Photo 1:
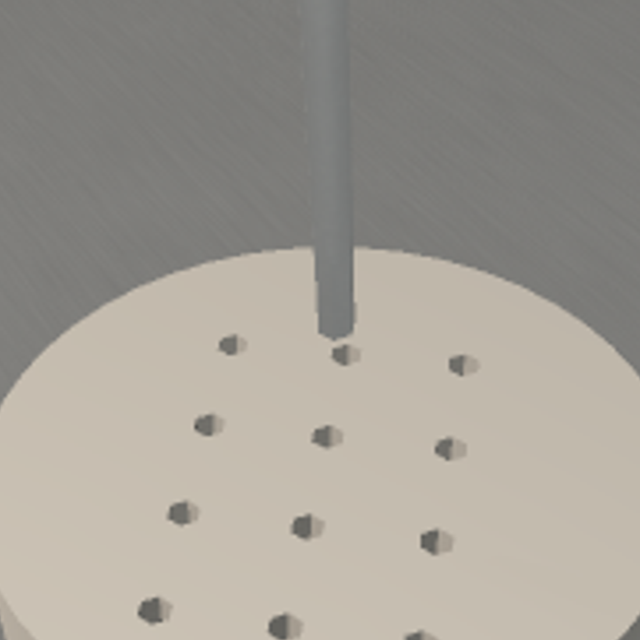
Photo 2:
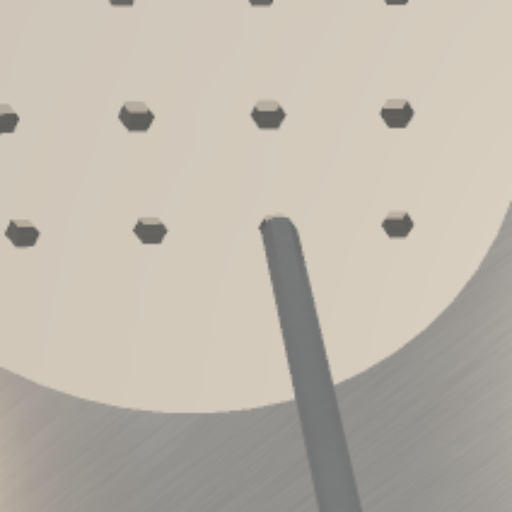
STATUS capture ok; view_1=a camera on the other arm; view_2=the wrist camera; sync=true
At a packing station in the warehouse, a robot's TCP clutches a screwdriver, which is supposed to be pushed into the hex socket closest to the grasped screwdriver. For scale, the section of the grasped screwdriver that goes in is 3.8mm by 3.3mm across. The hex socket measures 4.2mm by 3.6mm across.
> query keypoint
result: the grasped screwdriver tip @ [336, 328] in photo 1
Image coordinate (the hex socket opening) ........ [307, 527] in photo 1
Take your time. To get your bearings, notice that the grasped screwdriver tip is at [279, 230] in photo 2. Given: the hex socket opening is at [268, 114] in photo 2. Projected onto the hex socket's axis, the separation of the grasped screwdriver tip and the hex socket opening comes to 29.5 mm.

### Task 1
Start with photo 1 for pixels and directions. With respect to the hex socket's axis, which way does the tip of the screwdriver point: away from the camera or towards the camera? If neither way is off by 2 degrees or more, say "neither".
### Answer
away
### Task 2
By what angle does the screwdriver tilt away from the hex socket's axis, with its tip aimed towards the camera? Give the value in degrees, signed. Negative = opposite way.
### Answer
-3.9
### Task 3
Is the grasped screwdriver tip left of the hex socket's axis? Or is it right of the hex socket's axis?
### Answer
right
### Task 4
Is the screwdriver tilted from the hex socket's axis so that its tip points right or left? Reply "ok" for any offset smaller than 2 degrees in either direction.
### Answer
right
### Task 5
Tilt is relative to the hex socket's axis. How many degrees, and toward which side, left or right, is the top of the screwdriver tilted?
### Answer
3.4 degrees, left
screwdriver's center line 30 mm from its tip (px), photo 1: [325, 54]
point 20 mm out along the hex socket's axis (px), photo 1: [310, 398]
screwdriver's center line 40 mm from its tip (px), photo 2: [334, 483]
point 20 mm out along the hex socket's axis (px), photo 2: [275, 203]
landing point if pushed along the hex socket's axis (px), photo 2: [267, 95]
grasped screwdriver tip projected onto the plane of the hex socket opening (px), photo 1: [328, 530]
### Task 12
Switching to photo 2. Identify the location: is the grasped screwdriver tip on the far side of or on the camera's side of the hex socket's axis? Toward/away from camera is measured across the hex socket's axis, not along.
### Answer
camera's side
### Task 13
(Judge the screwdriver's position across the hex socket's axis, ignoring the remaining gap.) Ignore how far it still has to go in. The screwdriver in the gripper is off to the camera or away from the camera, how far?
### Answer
To the camera, 2 mm.
